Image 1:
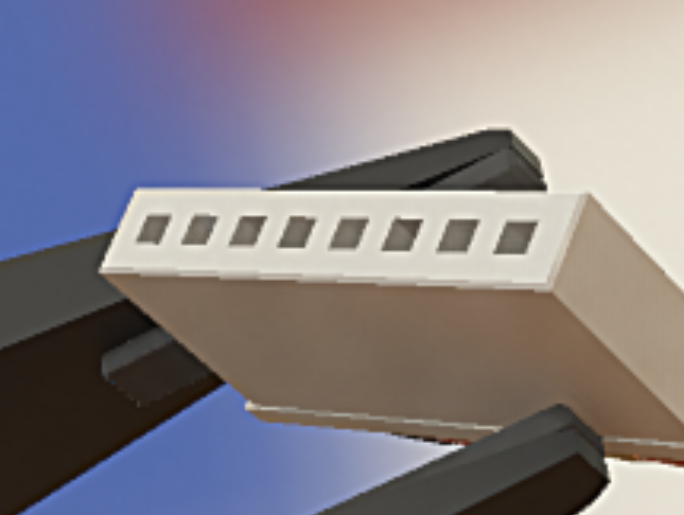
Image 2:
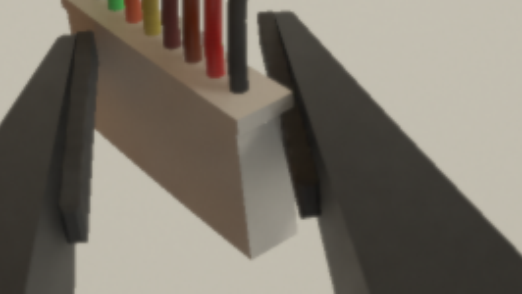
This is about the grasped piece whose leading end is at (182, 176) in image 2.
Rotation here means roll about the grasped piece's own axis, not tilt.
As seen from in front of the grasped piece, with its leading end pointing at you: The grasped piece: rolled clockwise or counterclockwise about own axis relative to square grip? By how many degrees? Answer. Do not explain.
Clockwise, 31.9°
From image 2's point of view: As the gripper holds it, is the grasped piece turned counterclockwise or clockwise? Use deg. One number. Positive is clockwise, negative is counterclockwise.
-31.9
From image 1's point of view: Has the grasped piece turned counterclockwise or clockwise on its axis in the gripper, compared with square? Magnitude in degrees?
Clockwise, 31.9°
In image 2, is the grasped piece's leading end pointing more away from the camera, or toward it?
Away
